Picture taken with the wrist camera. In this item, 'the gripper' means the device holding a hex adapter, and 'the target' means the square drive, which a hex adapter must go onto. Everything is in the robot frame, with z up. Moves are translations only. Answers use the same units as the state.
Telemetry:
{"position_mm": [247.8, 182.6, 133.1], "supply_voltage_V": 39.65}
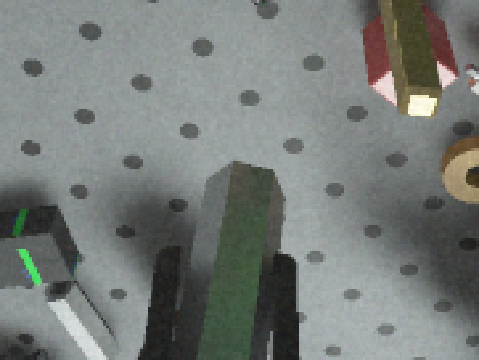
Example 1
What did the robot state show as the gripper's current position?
[247.8, 182.6, 133.1]
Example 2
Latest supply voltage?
39.65 V
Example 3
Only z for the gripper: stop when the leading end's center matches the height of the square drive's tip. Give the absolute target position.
[247.8, 182.6, 131.8]
